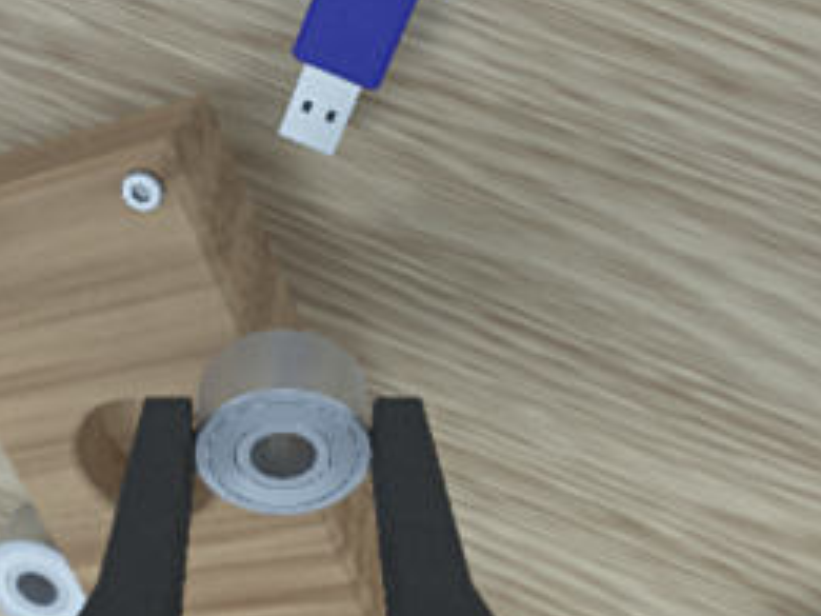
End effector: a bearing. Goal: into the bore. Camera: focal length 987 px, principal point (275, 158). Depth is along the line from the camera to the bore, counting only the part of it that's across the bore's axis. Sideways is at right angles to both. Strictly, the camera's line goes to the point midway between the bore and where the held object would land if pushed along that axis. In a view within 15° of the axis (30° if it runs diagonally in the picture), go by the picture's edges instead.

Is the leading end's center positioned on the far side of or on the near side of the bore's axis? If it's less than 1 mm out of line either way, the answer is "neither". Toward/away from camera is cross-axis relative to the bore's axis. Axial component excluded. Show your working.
Leading end at (282, 392), bore at (145, 464)
Gap along the axis ≈ 5.9 mm
Pushed straight in, it lands at (291, 367)
Its miss has a component of 148.0 px to the near side
Scale that way ≈ 5.12 px/mm
Offset = 148.0 / 5.12 = 28.9 mm
Answer: Near side
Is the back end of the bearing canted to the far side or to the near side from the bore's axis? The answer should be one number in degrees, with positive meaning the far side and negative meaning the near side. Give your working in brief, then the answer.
Leading end at (282, 392)
10 mm back along its center line: (282, 449)
If it were straight, that would be at (265, 440)
The difference has a component of 2.5 px to the far side
At about 5.96 px/mm, that's 2.5 / 5.96 = 0.4 mm
Its back end leans asin(0.4 / 10) = 2° that way, so its leading end points to the near side
Answer: 2
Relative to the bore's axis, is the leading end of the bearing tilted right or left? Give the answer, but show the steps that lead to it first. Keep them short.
Leading end at (282, 392)
10 mm back along its center line: (282, 449)
If it were straight, that would be at (265, 440)
The difference has a component of 19.6 px right
At about 7.8 px/mm, that's 19.6 / 7.8 = 2.5 mm
Its back end leans asin(2.5 / 10) = 14° that way, so its leading end points left
Answer: Left
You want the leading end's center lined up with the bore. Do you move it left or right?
Left
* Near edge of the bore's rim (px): (167, 410)
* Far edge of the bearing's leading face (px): (255, 447)
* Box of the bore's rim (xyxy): [74, 401, 219, 523]
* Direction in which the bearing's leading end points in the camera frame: [0.00, -0.52, 0.85]
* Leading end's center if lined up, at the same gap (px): (132, 490)
